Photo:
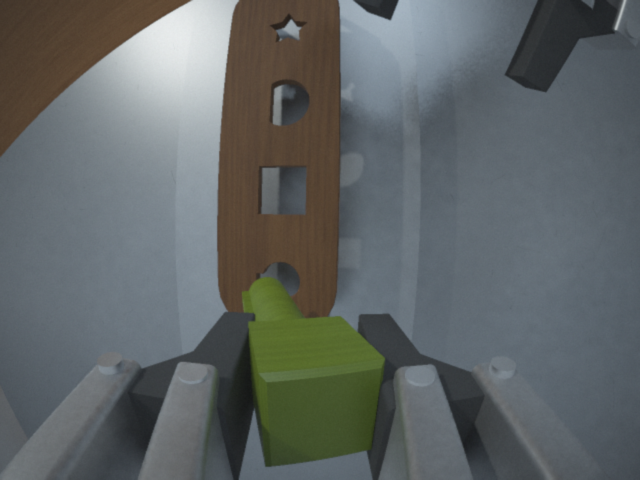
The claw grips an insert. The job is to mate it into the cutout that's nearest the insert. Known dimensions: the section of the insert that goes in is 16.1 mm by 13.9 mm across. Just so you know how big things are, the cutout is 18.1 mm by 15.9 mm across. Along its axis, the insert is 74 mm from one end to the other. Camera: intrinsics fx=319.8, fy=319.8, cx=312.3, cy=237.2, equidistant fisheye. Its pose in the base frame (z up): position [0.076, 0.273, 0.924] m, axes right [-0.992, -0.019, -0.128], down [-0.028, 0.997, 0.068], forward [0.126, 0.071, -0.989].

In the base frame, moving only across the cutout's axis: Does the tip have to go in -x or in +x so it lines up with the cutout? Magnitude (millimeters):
-x, 2 mm
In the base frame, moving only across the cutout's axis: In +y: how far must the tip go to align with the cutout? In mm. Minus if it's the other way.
-3
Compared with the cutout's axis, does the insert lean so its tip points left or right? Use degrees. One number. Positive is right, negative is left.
-22
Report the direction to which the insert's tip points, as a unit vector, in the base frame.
[0.37, -0.03, -0.93]
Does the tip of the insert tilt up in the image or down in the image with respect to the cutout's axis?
up
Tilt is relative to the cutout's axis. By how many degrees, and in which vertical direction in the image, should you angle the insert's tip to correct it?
2° down
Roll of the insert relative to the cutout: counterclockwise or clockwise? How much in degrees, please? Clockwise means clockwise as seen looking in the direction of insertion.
0°
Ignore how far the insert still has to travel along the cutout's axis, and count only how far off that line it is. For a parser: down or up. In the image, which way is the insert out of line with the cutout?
down
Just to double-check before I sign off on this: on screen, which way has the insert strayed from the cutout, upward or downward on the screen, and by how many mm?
Downward, 3 mm
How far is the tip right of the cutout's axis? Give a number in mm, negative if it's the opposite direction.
-2
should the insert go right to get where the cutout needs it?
yes
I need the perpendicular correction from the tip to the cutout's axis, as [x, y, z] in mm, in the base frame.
[-2.1, -2.6, 0.0]
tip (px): [267, 295]
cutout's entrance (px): [280, 281]
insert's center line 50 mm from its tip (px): [293, 356]
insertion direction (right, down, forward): [0.13, -0.07, 0.99]
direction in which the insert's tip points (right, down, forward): [-0.25, -0.10, 0.96]
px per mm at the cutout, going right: 2.4
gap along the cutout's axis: 13 mm
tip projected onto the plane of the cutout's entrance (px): [275, 287]
